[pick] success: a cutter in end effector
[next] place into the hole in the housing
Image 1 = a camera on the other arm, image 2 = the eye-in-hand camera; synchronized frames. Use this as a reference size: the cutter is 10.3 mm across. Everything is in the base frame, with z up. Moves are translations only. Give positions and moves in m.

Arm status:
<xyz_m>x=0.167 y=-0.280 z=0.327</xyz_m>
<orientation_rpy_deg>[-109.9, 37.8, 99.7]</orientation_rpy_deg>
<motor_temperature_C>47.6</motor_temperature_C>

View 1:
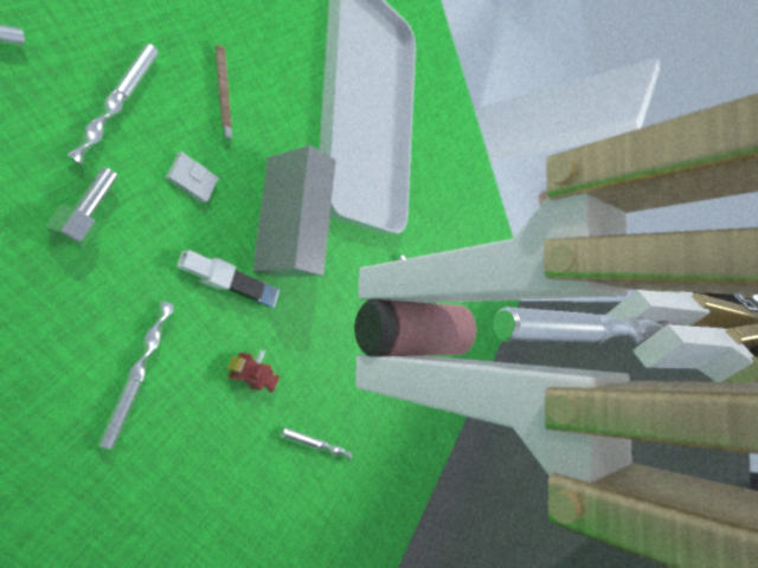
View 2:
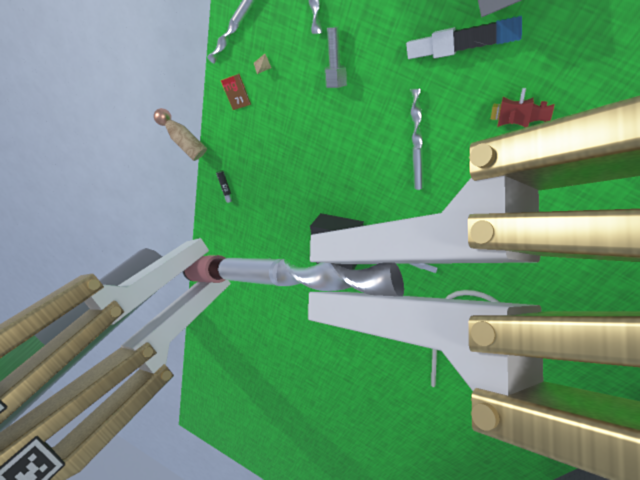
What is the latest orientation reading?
[-109.9, 37.8, 99.7]
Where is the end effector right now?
x=0.167 y=-0.280 z=0.327
